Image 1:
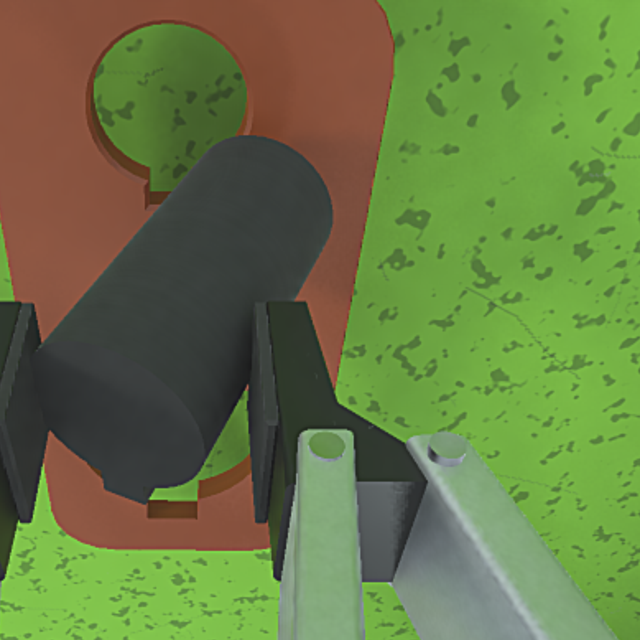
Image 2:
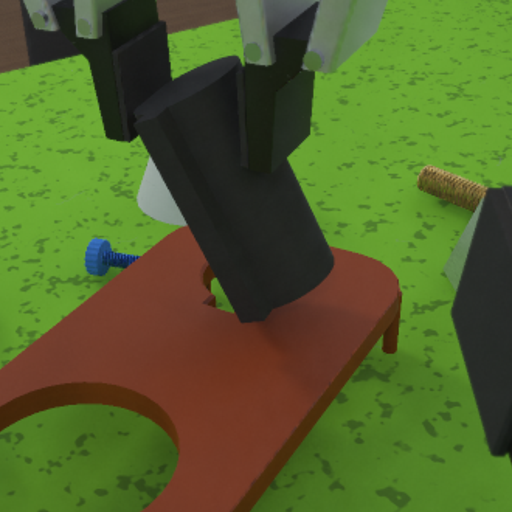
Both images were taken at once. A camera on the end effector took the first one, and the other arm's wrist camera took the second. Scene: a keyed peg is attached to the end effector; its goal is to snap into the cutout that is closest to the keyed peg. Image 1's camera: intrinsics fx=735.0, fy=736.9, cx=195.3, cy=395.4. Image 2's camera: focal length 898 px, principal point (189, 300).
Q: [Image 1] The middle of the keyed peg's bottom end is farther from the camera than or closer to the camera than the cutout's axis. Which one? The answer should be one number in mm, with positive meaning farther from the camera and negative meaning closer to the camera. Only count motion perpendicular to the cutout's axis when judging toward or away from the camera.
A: 16.8
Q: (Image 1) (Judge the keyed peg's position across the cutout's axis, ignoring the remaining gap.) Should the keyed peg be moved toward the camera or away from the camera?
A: toward the camera
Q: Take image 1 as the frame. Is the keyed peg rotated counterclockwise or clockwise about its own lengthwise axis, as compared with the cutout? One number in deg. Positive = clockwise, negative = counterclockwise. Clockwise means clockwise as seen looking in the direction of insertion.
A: -1
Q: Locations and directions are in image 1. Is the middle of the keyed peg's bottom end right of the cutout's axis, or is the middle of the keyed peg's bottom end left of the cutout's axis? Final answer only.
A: Right
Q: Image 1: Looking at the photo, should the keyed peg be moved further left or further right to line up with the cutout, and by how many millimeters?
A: Further left, 17.9 mm
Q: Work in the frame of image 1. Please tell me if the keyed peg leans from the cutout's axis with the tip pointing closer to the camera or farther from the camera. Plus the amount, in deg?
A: 5 degrees closer
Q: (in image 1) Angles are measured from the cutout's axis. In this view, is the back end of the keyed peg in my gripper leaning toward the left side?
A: Yes
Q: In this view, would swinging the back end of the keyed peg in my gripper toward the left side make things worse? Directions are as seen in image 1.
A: Yes
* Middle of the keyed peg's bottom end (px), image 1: (259, 207)
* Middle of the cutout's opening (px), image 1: (169, 111)
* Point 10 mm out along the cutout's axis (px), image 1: (168, 130)
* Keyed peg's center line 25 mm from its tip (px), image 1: (212, 275)
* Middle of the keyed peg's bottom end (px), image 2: (284, 279)
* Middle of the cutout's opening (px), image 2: (253, 273)
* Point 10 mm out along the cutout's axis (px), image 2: (253, 246)
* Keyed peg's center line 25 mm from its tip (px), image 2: (248, 208)
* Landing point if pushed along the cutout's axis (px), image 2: (284, 313)
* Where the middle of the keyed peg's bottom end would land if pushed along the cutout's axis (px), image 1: (256, 181)
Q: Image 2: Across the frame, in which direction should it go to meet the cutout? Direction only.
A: left
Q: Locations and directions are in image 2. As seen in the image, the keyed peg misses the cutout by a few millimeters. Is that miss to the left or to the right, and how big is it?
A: To the right, 9.6 mm
